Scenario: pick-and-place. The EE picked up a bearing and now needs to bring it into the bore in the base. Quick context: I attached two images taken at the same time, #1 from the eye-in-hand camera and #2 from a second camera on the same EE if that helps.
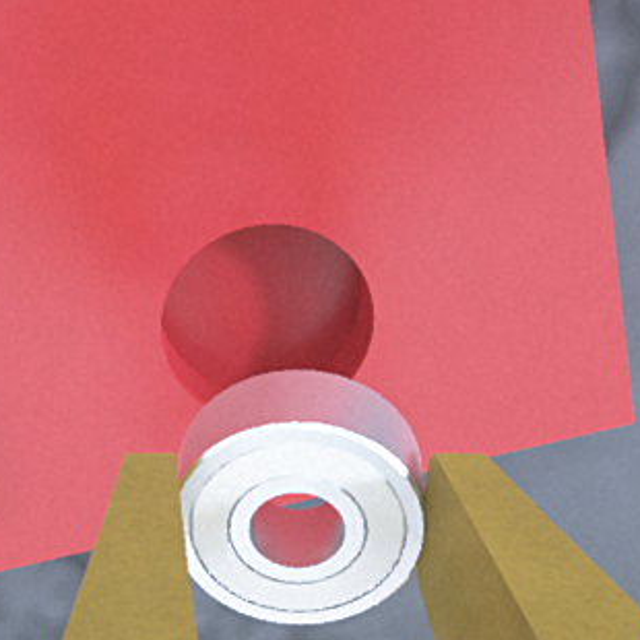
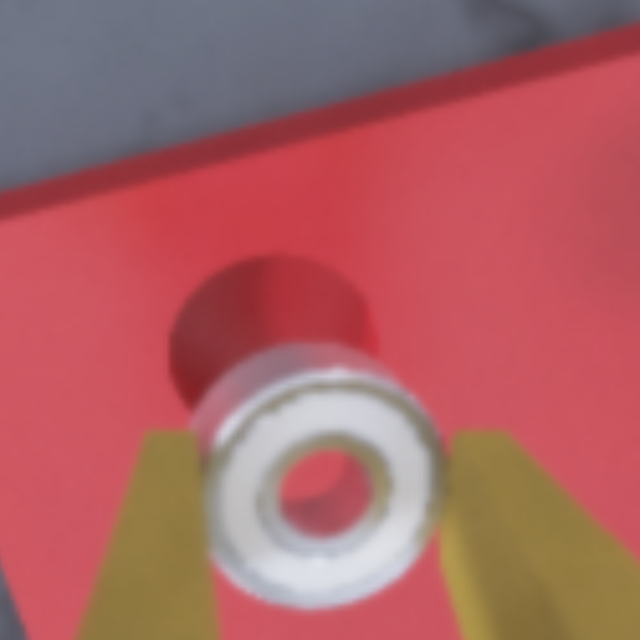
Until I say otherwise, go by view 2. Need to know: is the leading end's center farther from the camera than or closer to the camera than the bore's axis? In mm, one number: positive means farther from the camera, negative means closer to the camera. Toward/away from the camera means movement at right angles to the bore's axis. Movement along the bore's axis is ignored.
-2.4
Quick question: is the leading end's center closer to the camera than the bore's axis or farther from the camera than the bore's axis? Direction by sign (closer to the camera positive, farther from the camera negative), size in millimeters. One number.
2.4
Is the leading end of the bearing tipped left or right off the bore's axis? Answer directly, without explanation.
left
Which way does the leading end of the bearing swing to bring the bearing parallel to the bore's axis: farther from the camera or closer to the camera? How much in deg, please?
6 degrees closer
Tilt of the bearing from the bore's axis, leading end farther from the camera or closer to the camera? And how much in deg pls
6 degrees farther
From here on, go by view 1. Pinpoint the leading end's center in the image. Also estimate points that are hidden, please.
(298, 473)
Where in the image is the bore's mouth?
(267, 326)
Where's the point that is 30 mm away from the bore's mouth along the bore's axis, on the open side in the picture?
(309, 483)
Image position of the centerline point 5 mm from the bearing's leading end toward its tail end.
(297, 511)
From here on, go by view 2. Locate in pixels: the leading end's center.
(301, 457)
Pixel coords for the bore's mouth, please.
(272, 352)
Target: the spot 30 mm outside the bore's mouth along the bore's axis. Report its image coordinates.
(309, 526)
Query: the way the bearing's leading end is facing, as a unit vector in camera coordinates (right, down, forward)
[-0.12, -0.36, 0.92]
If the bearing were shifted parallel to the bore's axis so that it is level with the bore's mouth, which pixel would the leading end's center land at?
(273, 328)
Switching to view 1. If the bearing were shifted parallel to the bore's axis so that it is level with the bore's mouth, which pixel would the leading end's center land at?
(266, 350)
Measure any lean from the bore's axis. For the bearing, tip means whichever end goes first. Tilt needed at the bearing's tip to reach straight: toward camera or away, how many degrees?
Away, 5°
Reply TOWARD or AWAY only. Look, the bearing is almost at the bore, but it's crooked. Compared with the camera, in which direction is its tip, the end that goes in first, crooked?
TOWARD
